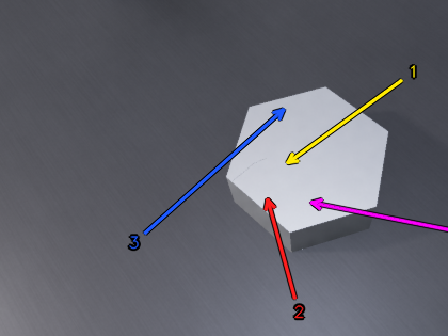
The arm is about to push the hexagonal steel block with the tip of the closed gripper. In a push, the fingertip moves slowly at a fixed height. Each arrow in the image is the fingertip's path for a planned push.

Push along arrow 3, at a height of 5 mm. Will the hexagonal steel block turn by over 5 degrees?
Yes.
